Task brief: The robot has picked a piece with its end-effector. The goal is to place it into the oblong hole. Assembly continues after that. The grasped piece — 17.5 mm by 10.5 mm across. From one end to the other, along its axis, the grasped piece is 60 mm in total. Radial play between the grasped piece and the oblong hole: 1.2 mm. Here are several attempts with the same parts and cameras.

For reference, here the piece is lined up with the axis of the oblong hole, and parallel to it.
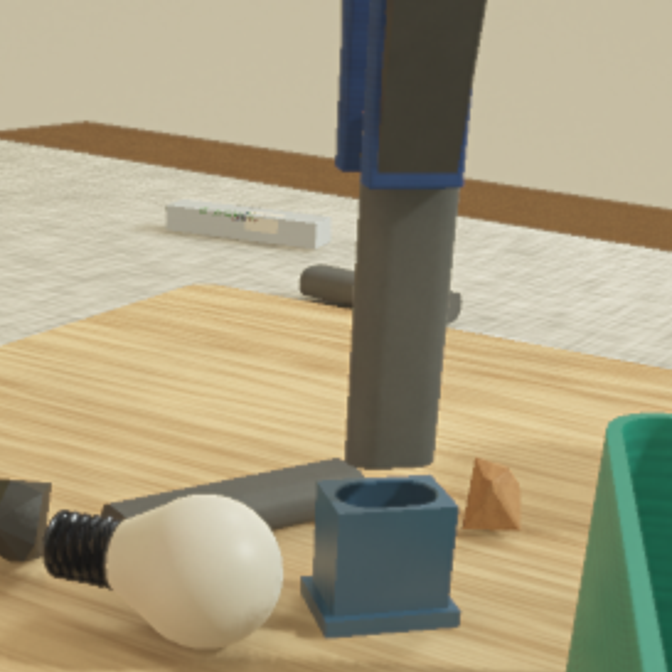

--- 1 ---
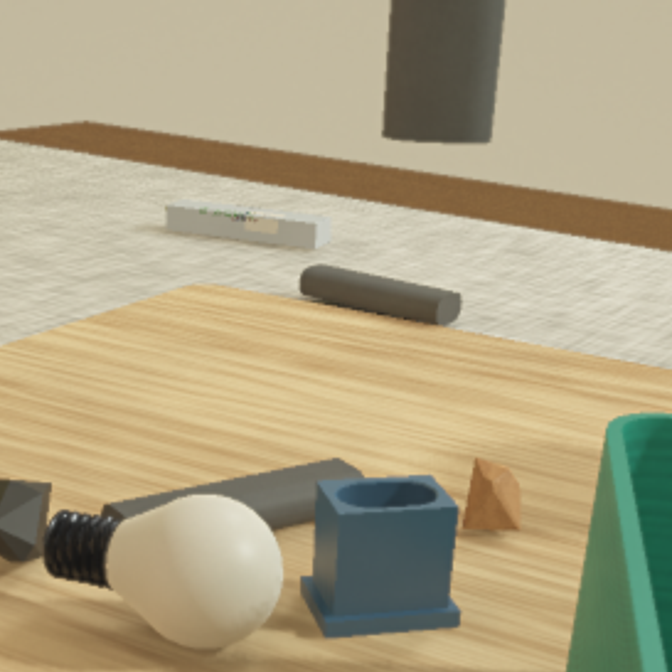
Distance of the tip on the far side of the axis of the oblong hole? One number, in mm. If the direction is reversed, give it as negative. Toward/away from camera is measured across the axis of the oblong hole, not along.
-11.5
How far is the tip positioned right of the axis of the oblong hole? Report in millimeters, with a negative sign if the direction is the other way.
+3.8
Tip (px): (436, 138)
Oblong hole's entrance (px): (386, 493)

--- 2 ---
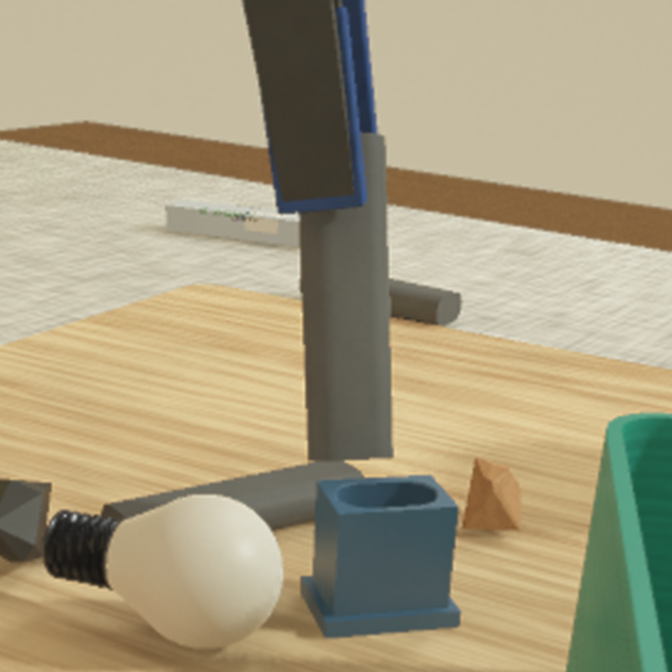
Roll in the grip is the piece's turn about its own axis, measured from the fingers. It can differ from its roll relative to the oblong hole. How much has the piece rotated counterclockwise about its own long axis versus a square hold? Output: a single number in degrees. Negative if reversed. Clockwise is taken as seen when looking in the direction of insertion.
+26
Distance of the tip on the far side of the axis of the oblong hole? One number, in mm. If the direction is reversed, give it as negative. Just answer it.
+11.8
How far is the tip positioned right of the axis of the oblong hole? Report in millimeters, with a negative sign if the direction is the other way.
-7.5
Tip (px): (350, 459)
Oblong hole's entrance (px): (386, 493)

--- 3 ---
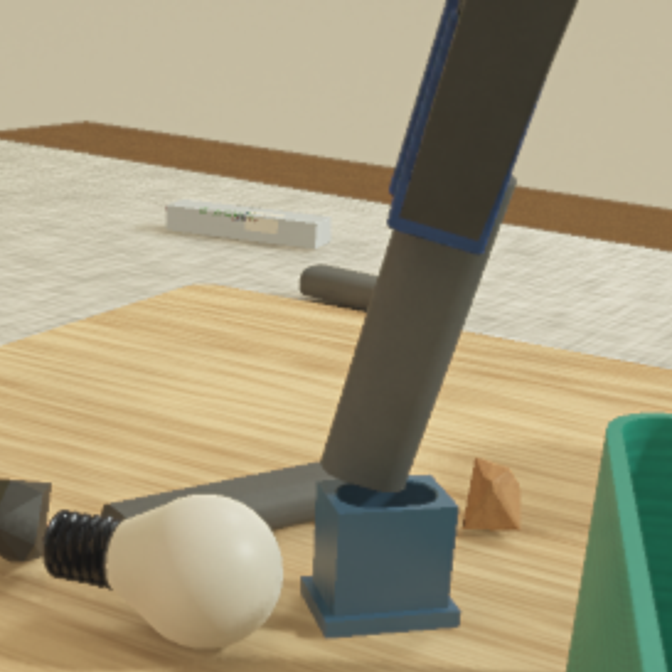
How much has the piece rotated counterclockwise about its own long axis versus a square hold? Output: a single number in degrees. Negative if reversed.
0
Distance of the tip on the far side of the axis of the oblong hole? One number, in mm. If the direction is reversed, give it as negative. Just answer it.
+4.0
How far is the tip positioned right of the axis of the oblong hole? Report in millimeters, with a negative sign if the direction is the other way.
-4.9
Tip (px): (363, 472)
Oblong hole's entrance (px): (386, 493)

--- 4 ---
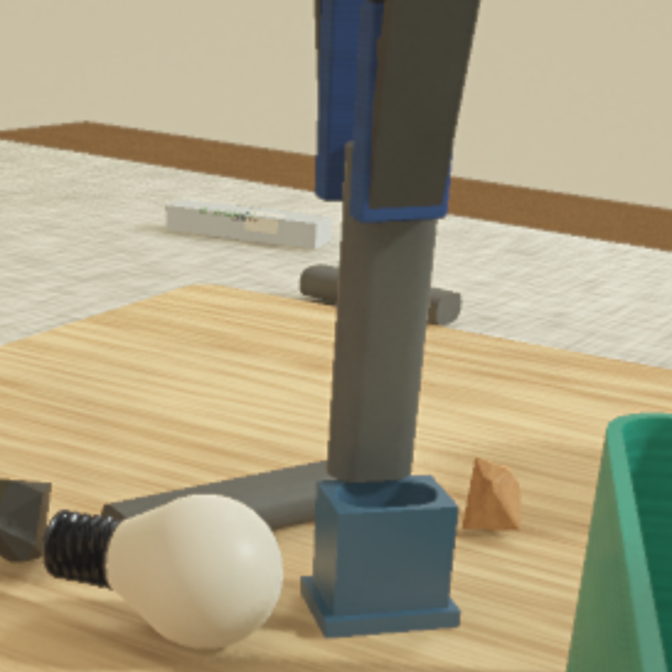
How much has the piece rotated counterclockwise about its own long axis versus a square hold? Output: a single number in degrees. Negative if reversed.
-6
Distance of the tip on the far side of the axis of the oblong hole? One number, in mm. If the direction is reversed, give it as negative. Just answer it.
+9.2
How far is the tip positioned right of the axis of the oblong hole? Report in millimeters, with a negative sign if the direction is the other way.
-3.8
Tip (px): (369, 470)
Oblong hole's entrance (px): (386, 493)

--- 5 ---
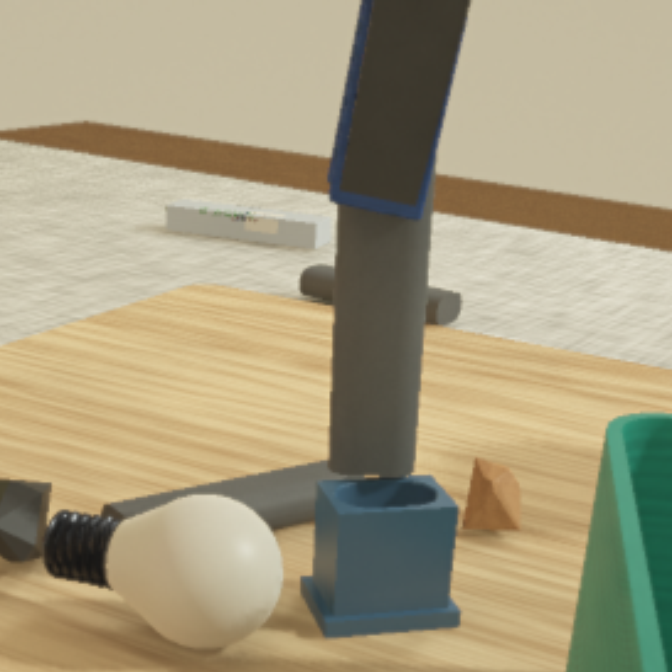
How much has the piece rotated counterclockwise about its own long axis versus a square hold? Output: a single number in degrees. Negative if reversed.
0
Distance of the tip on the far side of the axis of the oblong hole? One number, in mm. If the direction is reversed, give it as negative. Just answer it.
+10.0
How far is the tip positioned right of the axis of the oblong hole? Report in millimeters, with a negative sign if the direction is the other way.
-3.4
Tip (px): (371, 468)
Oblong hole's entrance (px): (386, 493)

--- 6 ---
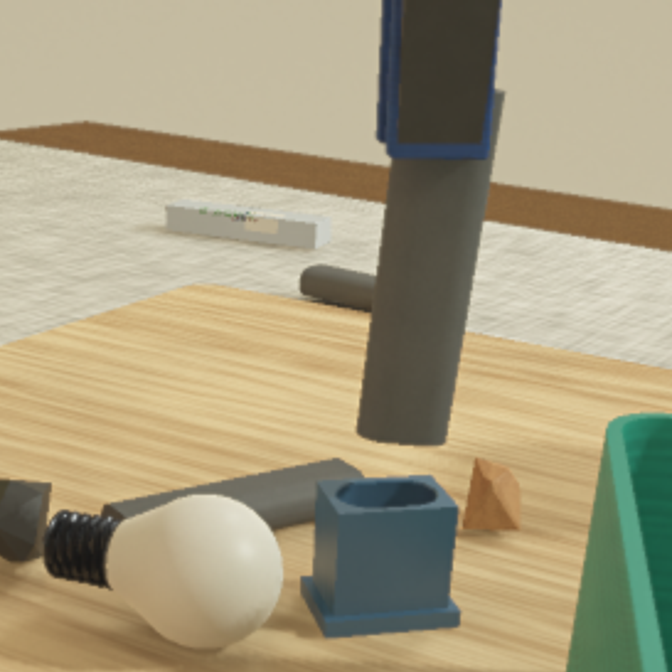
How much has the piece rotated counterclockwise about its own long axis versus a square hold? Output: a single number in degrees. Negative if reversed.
0
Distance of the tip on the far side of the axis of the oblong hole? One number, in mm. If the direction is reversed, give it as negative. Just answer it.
+1.2
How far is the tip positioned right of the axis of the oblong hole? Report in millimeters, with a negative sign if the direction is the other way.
+1.9
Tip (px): (401, 435)
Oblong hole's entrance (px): (386, 493)

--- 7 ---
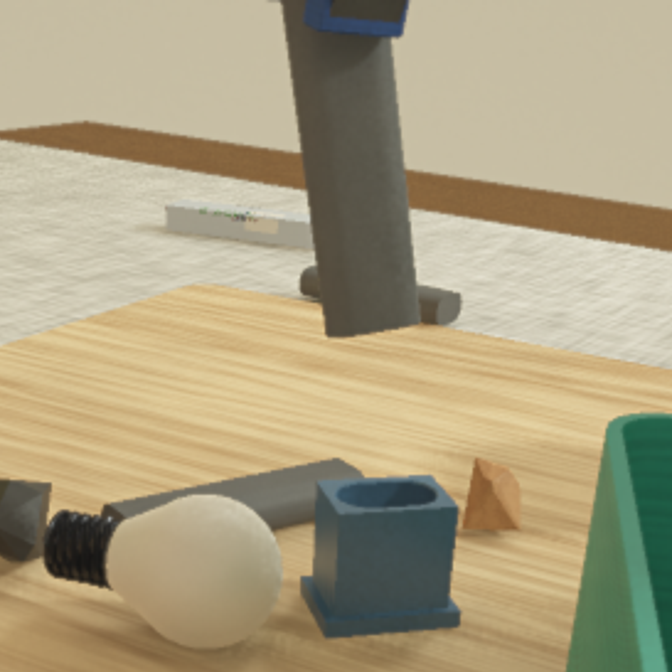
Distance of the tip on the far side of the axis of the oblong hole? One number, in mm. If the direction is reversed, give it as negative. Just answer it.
-1.2
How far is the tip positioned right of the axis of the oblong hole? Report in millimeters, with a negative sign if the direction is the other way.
-4.7
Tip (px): (373, 329)
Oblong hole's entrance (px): (386, 493)
